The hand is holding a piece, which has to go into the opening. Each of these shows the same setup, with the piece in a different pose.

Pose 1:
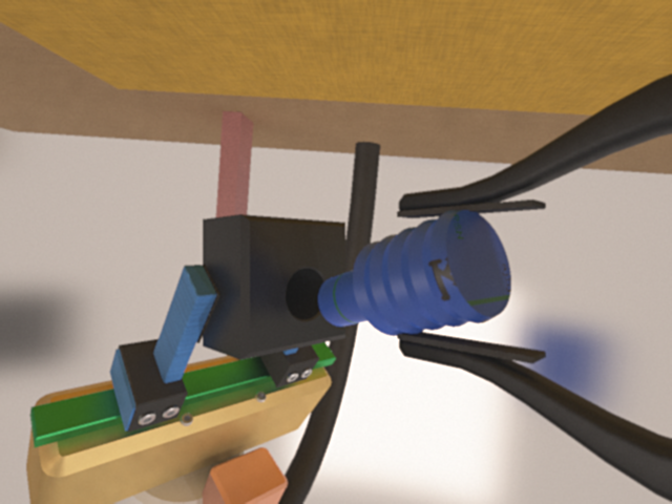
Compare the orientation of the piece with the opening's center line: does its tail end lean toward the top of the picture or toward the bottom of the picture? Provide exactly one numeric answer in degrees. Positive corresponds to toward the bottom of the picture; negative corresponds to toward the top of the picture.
-14

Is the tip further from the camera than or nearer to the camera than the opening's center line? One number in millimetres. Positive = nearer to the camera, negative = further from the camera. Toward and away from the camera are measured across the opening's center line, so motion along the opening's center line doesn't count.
-1.0

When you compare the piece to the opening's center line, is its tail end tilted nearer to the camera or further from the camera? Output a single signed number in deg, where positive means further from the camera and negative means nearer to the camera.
-7
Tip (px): (337, 301)

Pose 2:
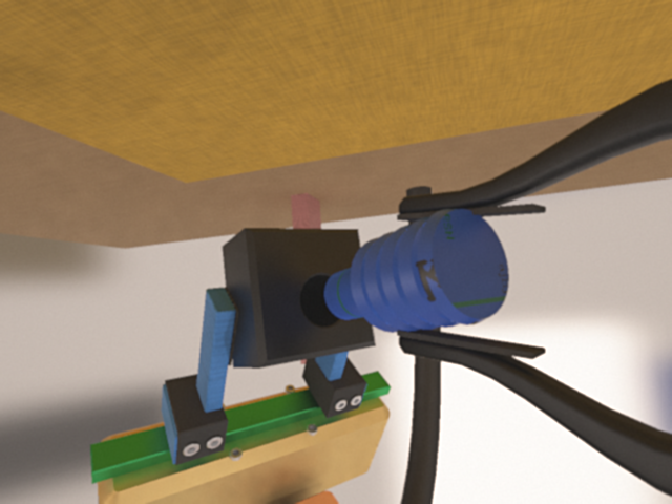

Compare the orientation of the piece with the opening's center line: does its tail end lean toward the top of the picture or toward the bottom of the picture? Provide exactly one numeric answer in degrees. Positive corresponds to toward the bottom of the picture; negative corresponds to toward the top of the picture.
0

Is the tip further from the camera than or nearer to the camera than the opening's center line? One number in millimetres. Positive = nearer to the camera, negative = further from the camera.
-2.3

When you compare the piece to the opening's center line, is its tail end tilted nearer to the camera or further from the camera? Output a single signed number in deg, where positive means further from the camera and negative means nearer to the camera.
0
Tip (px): (344, 295)

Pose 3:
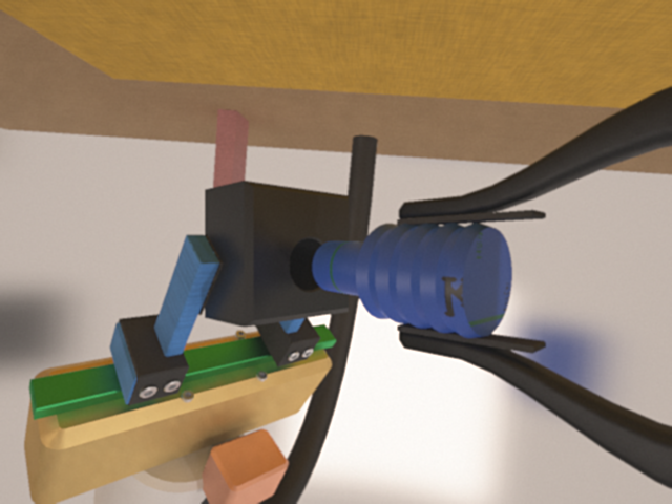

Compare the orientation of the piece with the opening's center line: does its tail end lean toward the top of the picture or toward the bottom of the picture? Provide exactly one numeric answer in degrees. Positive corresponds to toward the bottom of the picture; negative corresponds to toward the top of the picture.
3

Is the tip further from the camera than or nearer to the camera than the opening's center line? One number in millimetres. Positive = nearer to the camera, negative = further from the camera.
1.8

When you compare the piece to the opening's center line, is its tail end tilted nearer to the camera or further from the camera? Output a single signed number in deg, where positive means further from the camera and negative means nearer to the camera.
0
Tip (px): (330, 265)

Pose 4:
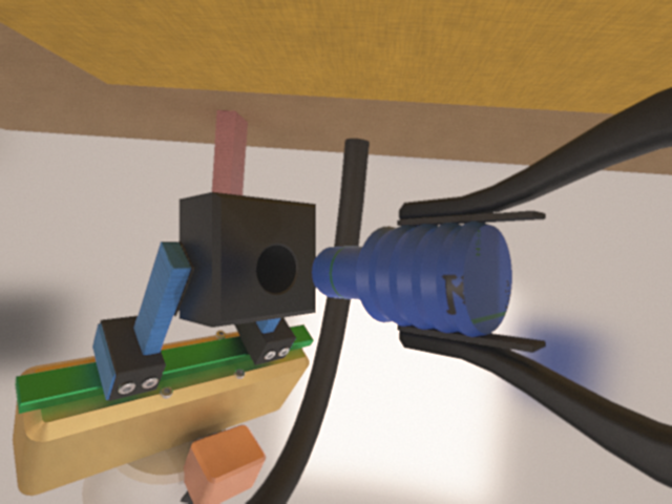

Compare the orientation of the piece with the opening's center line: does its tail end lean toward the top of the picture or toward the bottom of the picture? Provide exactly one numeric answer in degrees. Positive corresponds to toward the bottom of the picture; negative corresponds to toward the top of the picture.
0

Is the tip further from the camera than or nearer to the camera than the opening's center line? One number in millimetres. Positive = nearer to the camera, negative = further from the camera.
0.0

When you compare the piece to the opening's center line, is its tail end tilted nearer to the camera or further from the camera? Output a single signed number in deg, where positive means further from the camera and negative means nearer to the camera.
0
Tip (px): (330, 271)

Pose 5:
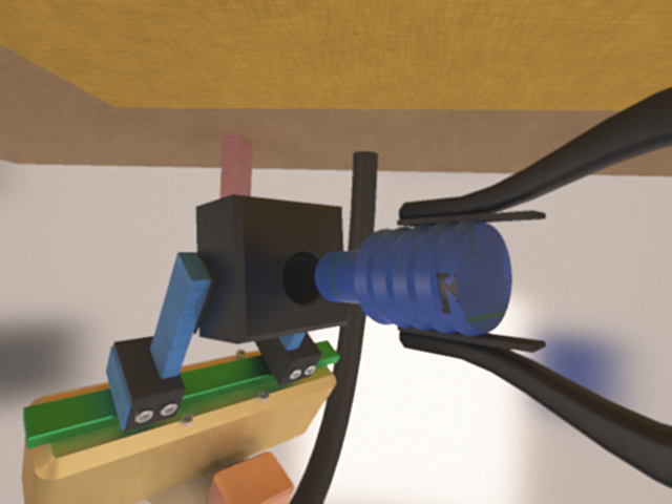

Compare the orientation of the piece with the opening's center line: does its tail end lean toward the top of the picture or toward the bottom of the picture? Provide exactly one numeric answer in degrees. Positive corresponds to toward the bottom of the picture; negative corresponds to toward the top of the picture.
1

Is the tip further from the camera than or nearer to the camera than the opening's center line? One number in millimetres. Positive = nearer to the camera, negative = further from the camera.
-3.1

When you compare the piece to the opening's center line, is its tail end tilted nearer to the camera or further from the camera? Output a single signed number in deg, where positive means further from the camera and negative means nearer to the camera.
-2
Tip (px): (333, 276)
